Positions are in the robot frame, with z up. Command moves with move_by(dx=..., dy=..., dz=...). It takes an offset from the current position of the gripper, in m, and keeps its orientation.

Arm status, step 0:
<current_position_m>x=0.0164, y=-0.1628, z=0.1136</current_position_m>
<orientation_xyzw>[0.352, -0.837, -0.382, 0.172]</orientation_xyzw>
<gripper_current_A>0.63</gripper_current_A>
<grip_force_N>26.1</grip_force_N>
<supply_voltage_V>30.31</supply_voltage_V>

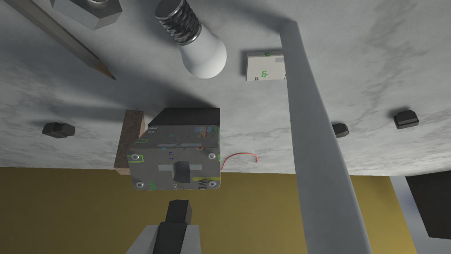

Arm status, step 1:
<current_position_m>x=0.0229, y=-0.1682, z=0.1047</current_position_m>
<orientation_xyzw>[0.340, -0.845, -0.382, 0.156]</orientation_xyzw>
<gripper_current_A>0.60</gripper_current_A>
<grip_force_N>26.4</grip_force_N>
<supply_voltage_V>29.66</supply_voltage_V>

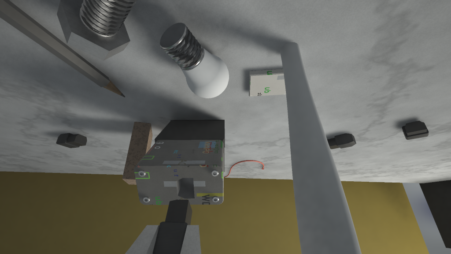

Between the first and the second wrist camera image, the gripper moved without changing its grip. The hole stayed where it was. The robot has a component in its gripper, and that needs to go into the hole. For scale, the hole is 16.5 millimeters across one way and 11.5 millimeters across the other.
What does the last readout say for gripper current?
0.60 A
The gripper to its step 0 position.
move_by(dx=-0.0065, dy=0.0054, dz=0.0089)
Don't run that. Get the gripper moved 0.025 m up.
move_by(dx=0.0000, dy=0.0000, dz=0.0250)
